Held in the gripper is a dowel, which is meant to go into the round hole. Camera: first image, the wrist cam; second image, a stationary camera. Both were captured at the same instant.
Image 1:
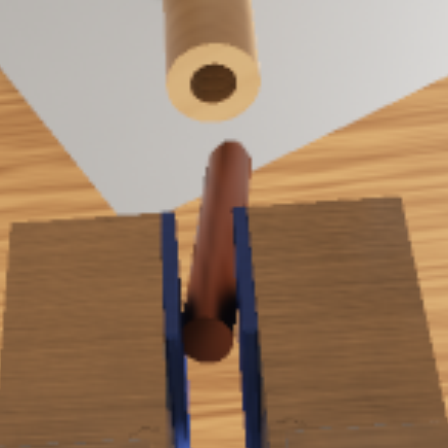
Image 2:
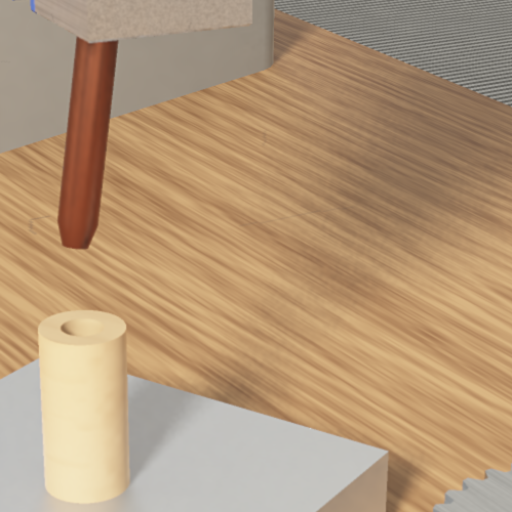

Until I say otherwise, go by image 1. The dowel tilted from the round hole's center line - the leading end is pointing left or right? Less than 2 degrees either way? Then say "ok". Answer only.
Right
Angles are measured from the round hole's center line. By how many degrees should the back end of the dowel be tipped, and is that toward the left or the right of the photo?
6°, toward the right.
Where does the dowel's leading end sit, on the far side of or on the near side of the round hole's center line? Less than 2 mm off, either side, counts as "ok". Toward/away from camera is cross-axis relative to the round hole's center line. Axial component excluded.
ok
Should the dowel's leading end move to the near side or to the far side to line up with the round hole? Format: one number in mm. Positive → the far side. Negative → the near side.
-1.3
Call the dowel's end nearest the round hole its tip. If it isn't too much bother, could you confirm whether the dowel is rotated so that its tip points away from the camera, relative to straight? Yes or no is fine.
Yes
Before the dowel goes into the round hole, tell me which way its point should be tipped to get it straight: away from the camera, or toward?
Toward
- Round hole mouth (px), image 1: [213, 83]
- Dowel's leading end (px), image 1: [231, 153]
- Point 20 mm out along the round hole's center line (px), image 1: [221, 190]
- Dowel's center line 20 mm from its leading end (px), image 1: [219, 240]
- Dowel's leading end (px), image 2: [75, 246]
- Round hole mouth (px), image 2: [82, 327]
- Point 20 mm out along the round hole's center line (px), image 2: [77, 180]
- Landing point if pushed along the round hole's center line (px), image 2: [78, 333]
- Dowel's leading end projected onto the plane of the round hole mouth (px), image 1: [225, 91]
